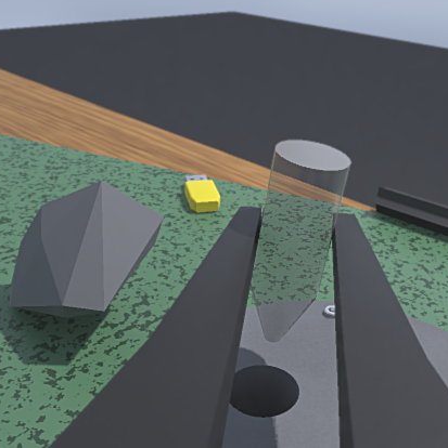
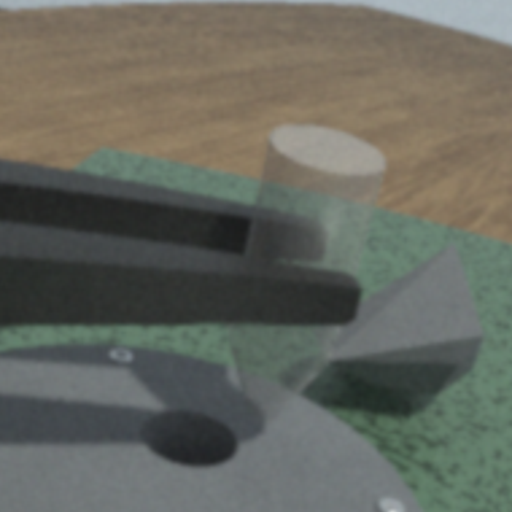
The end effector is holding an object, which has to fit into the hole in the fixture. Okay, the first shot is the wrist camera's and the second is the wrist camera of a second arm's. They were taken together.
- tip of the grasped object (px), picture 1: (272, 336)
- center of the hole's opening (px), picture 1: (262, 389)
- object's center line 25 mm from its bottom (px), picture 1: (289, 259)
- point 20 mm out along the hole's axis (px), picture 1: (265, 325)
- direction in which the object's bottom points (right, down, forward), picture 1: [-0.19, 0.92, 0.35]
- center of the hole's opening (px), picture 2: (189, 437)
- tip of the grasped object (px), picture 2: (260, 415)
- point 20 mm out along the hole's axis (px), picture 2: (206, 347)
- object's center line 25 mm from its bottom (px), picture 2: (289, 305)
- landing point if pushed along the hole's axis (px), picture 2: (252, 447)
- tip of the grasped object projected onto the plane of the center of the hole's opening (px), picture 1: (271, 359)
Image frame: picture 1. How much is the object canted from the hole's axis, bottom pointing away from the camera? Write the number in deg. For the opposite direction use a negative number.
1
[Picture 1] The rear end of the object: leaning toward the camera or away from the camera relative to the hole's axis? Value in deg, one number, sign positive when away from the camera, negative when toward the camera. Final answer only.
-1
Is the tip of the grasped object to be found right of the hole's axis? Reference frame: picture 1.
yes
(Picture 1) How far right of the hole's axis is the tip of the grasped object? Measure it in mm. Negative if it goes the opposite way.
1.9
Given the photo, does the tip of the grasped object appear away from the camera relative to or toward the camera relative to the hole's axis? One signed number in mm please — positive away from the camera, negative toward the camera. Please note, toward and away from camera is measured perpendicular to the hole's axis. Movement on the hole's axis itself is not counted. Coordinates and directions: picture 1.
12.4
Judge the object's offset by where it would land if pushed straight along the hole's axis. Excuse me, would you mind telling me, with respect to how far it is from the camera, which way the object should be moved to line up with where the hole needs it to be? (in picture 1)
Nearer the camera
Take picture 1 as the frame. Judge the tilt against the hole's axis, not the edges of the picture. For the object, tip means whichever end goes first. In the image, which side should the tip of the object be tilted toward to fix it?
Right
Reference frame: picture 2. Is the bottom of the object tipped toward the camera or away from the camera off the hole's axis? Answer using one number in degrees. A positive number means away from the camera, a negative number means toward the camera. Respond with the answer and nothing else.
8
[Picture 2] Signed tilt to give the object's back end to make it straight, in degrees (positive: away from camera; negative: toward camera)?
+8°
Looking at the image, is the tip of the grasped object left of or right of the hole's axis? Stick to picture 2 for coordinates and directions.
right
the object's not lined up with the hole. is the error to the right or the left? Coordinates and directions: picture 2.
to the right
